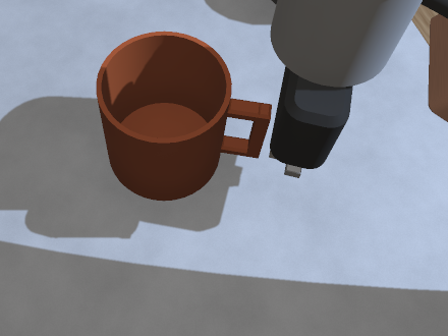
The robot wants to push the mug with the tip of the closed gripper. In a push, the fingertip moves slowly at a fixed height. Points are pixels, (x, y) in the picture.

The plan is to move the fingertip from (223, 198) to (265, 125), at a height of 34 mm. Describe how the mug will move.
It slides, and turns counterclockwise by about 35° (seen from above).
